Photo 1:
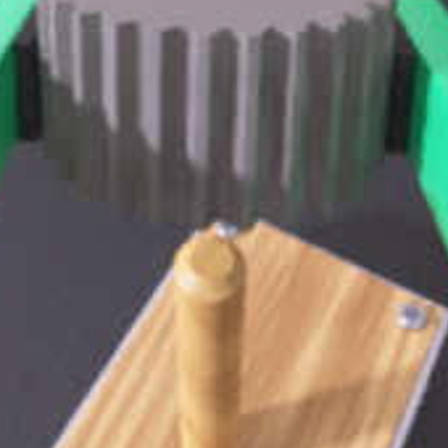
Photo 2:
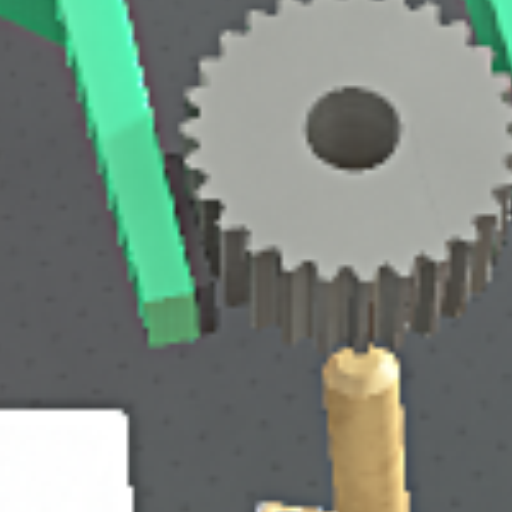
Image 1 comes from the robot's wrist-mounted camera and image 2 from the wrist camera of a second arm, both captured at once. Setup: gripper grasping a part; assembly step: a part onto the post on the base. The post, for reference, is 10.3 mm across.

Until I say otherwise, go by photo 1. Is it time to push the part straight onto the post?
No. Swing the part's upper end 24° closer to the camera, pivoting on its bottom. Then slide it straight on.
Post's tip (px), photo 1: (210, 259)
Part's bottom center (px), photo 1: (212, 137)
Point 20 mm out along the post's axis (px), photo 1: (211, 171)
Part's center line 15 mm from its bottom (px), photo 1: (215, 20)
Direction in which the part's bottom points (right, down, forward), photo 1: [-0.01, 0.95, 0.31]
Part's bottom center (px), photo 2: (348, 212)
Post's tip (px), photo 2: (359, 360)
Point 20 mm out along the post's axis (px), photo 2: (350, 246)
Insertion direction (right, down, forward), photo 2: [0.04, 0.72, 0.69]
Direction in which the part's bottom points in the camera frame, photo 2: [-0.06, 0.39, 0.92]
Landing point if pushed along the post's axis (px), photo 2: (360, 362)
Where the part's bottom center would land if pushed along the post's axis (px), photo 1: (211, 256)
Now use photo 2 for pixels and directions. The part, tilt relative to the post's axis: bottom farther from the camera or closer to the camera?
Farther
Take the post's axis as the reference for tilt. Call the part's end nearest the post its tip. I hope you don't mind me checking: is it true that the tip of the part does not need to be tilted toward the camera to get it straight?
No
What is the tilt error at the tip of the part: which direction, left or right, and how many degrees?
Left, 4°
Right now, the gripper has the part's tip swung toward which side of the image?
Left
